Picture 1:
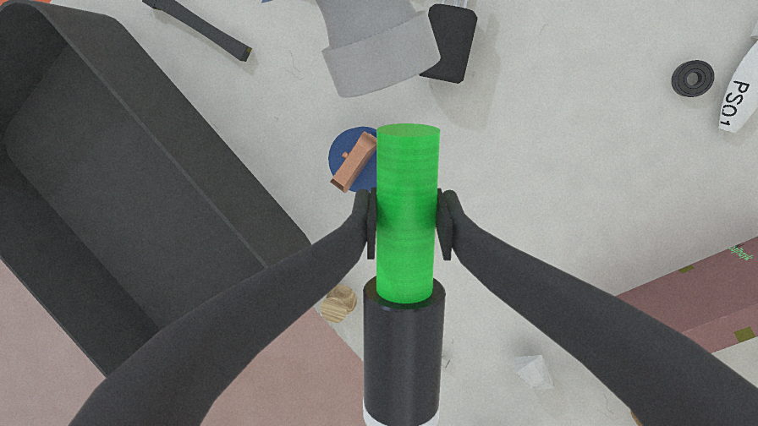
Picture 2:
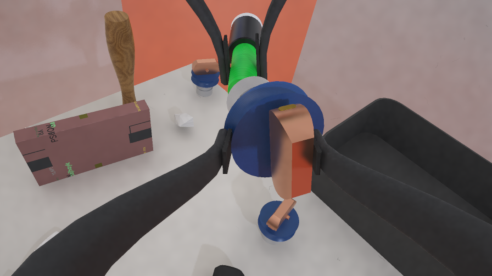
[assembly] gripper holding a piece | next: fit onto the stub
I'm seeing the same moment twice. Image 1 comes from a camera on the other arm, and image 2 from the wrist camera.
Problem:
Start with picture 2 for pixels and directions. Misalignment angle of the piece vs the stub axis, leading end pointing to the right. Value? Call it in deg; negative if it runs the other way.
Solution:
-20.0

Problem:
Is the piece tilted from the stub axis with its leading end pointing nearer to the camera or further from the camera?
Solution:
Further

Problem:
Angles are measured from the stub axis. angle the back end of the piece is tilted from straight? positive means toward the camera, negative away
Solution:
+5.5°

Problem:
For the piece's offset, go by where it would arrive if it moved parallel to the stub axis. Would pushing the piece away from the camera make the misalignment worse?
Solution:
No

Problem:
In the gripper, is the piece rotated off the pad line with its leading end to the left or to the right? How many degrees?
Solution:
20.3° left
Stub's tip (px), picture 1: (408, 129)
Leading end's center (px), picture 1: (389, 76)
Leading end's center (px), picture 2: (250, 99)
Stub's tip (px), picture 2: (242, 91)
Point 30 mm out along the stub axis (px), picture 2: (239, 127)
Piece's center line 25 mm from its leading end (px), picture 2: (270, 126)
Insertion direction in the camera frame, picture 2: [0.03, -0.63, 0.77]
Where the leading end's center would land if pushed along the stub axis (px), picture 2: (251, 86)
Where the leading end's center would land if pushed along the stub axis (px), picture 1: (388, 132)

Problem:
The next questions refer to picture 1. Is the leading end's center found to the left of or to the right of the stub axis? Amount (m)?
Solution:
0.0047 m left

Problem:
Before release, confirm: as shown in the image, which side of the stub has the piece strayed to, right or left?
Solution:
Left

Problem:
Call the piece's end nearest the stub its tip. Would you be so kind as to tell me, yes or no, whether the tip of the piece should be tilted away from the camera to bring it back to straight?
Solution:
No

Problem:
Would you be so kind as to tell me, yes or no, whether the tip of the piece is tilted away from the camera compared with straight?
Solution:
Yes
